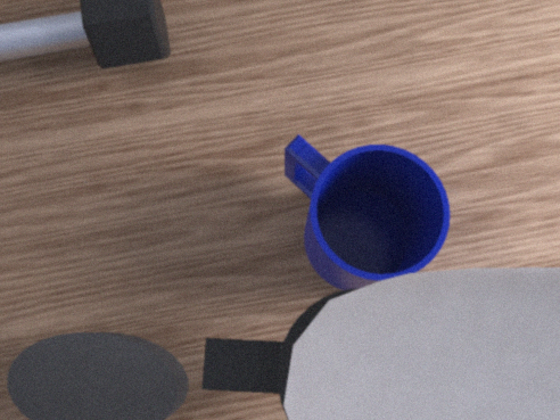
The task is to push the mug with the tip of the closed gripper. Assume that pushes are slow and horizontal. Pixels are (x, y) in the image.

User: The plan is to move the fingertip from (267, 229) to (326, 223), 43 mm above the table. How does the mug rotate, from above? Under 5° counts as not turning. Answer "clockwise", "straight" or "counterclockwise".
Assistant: straight

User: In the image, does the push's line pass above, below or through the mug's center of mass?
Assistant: Through it

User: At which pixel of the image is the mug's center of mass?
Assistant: (358, 221)

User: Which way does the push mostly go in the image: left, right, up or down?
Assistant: right
